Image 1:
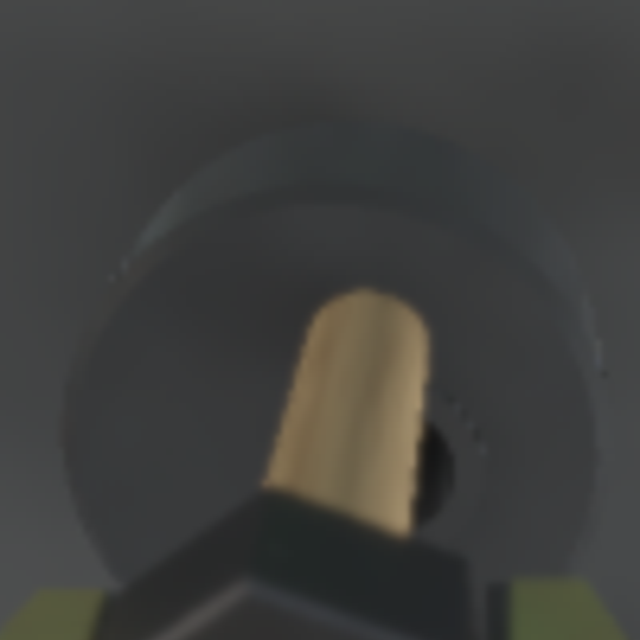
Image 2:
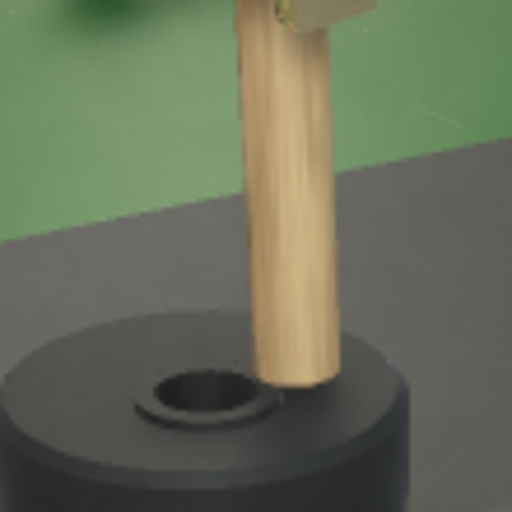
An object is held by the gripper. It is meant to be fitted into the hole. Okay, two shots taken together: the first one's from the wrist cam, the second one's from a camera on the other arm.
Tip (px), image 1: (367, 348)
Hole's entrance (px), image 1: (386, 472)
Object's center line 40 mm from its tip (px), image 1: (324, 570)
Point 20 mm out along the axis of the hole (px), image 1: (375, 573)
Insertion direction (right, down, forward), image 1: [-0.05, -0.47, 0.88]
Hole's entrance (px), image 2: (206, 391)
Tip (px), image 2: (297, 368)
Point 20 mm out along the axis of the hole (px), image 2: (203, 240)
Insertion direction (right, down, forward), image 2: [0.05, 0.86, 0.50]
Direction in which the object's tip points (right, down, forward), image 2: [0.09, 0.87, 0.49]
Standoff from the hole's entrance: 0.4 mm
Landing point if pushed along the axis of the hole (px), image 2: (297, 371)
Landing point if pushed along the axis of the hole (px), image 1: (367, 346)

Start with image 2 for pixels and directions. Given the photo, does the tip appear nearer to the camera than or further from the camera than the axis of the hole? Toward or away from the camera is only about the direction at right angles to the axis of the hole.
Further

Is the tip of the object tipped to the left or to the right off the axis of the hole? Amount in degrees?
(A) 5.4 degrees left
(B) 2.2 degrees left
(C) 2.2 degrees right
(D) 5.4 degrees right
C

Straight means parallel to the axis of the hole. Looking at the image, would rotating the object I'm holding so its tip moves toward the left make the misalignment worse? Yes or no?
No

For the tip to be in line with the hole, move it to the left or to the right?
Left

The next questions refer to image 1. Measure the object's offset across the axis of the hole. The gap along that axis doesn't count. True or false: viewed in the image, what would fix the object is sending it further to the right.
True

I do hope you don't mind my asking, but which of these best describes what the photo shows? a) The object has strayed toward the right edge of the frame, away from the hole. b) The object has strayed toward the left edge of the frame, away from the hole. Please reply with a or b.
b

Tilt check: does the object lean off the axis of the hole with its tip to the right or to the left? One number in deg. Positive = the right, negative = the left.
0.8
